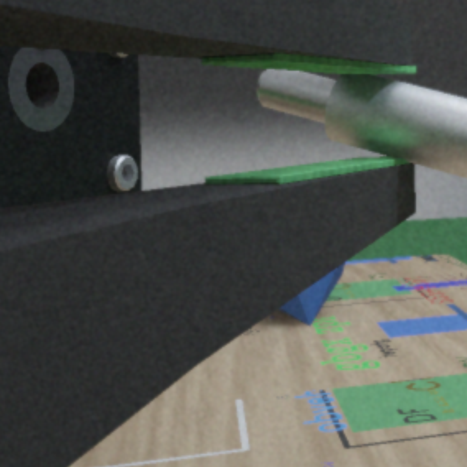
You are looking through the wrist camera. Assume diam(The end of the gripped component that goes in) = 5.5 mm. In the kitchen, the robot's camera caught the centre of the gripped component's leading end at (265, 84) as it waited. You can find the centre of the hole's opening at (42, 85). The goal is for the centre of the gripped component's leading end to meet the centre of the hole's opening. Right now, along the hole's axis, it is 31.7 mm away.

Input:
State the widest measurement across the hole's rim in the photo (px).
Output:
46
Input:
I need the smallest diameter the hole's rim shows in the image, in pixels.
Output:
33
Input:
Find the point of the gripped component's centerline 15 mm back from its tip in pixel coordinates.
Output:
(371, 112)
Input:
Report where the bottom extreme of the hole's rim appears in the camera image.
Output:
(43, 108)
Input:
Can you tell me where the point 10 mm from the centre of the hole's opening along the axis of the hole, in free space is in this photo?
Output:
(106, 82)
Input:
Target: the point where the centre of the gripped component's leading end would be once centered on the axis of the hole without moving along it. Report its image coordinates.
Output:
(255, 76)
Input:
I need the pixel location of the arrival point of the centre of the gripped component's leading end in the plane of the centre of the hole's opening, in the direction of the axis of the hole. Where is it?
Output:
(54, 92)
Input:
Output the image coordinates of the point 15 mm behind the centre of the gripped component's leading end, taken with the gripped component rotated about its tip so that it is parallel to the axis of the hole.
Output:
(375, 79)
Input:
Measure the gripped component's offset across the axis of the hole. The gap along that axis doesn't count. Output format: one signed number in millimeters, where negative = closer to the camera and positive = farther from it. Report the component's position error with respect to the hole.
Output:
2.2
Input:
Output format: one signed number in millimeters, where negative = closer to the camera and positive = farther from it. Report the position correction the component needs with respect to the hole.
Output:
-2.2
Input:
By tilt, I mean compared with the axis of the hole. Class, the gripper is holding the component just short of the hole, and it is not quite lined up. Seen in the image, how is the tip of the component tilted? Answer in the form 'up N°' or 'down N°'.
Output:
up 16°
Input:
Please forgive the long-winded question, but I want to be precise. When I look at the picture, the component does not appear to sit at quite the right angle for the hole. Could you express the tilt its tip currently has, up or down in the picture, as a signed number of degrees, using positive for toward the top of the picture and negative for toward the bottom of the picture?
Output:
+16°
